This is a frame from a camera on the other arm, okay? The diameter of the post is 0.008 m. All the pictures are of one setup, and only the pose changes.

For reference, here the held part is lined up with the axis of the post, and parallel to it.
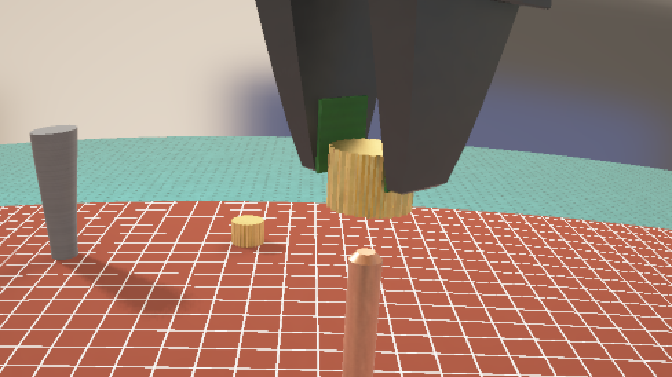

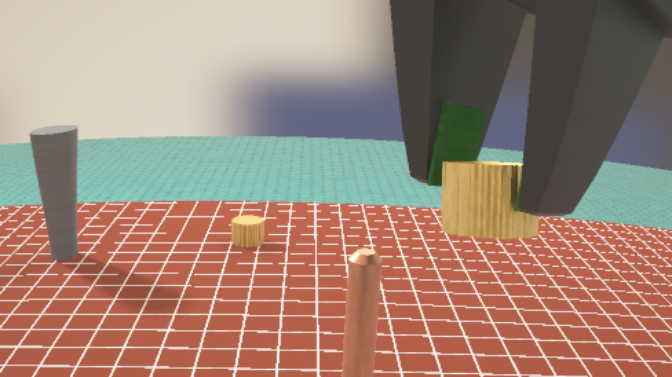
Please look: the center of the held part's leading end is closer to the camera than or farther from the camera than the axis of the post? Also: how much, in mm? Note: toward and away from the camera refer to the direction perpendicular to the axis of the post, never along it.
Closer, 19.2 mm
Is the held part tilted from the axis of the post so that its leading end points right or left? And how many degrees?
Right, 5°
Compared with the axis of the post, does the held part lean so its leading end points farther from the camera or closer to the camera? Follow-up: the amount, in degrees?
Closer, 10°
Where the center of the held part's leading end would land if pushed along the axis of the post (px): (480, 296)

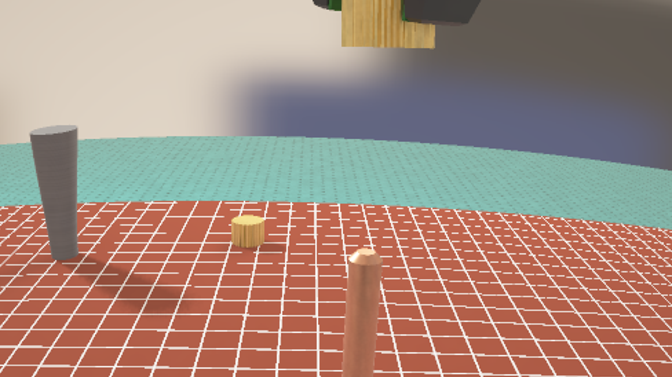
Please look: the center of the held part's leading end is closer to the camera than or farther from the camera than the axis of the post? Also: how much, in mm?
Closer, 1.4 mm
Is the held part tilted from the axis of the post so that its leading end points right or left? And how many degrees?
Right, 3°
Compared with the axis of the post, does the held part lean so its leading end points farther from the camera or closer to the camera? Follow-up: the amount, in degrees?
Closer, 3°
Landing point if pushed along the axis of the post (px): (372, 254)

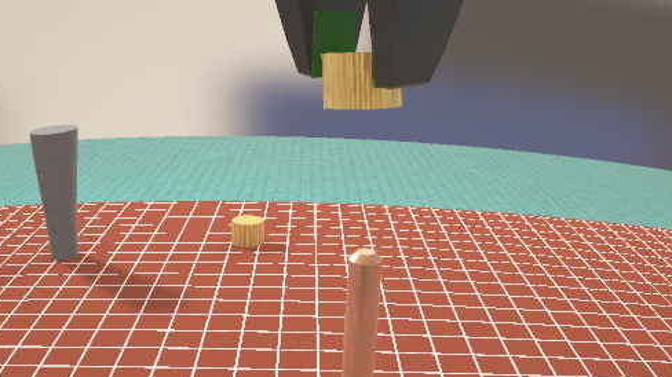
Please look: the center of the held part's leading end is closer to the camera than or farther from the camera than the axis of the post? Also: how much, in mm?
Farther, 23.2 mm
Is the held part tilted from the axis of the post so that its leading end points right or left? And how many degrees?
Right, 5°
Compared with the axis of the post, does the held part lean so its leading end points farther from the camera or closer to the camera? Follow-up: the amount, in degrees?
Closer, 4°
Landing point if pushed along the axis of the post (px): (355, 221)

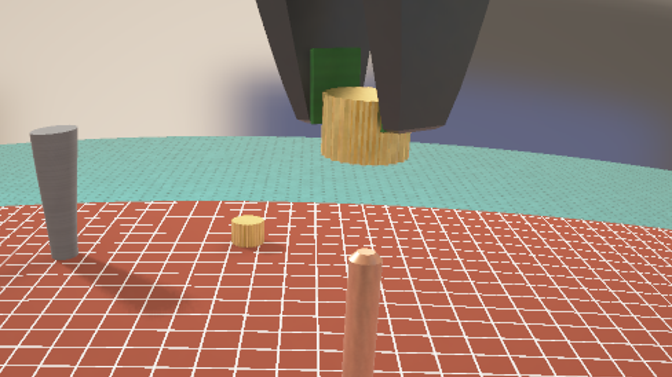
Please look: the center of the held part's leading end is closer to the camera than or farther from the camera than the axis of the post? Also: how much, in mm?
Farther, 0.5 mm
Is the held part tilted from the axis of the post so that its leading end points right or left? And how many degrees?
0°
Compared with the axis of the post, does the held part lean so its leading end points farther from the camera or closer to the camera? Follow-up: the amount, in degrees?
Farther, 3°
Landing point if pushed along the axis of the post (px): (358, 250)
